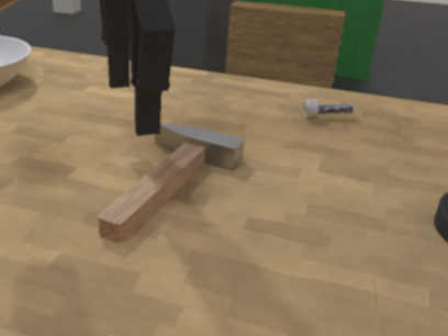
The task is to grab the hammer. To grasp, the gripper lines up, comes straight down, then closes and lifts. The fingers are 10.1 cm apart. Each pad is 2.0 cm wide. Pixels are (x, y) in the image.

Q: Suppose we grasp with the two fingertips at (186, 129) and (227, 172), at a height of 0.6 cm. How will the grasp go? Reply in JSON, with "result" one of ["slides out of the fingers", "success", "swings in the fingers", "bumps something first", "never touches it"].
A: {"result": "success"}
